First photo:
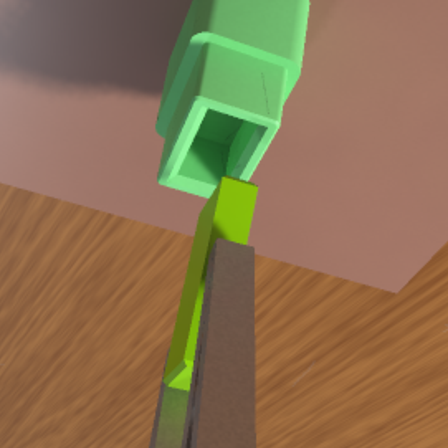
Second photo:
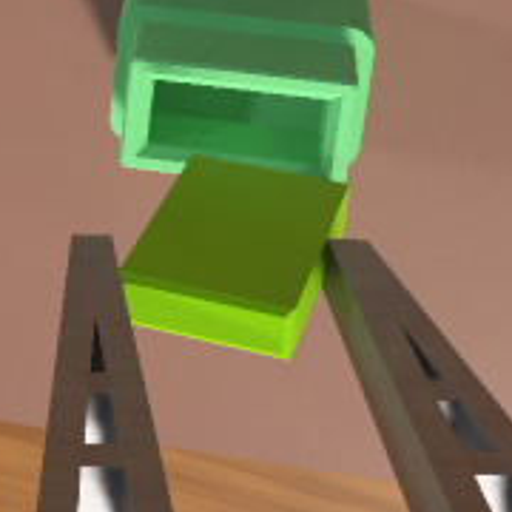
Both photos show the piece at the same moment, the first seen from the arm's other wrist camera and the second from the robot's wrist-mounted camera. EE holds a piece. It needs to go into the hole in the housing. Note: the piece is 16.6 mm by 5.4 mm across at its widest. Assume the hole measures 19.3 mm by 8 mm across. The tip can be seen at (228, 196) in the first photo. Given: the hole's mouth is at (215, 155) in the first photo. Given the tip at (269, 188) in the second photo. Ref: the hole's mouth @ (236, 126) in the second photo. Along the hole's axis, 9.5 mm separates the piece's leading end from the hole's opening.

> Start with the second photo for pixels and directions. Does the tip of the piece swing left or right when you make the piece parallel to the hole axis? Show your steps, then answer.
Tip at (269, 188)
20 mm back along its center line: (224, 274)
If it were straight, that would be at (267, 282)
The difference has a component of 43.0 px left
At about 10.62 px/mm, that's 43.0 / 10.62 = 4.0 mm
Its back end leans asin(4.0 / 20) = 12° that way, so its tip points right
So: Left
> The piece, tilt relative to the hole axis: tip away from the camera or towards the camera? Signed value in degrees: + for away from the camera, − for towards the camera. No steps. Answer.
1
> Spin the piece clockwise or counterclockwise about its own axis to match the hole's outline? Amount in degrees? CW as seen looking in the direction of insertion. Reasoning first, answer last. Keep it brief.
Across its tip, its midline runs from (199, 175) to (341, 202)
Matched to the hole, that would run from (199, 173) to (340, 204)
So it's rolled about 1° counterclockwise
So: Clockwise, 1 deg
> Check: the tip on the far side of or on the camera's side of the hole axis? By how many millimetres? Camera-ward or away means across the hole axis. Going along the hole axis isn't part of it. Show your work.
The second photo: tip at (269, 188), hole at (236, 126)
The first photo: tip at (228, 196), hole at (215, 155)
Let g be the gap along the axis, d the offset away from the second photo's camera, and s the offset to the right in the second photo
s ≈ 3.7 mm
In the second photo it looks 6.3 mm out along the axis: 0.42 g + 0.91 d - 0.02 s = 6.3
In the first photo it looks 5.7 mm out along the axis: 0.81 g + 0.06 d - 0.59 s = 5.7
Solving: g = 9.5 mm, d = 2.6 mm
So: Far side, 2.6 mm
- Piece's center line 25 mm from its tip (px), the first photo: (195, 353)
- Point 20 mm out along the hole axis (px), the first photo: (196, 263)
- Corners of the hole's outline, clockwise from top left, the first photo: (207, 113), (258, 129), (222, 193), (175, 180)
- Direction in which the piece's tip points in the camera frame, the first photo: [0.16, -0.94, 0.31]
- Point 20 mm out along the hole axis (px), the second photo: (231, 209)
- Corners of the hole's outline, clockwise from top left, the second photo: (152, 83), (330, 104), (320, 170), (145, 148)
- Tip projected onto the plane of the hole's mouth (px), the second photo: (269, 150)
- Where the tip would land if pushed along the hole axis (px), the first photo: (236, 146)
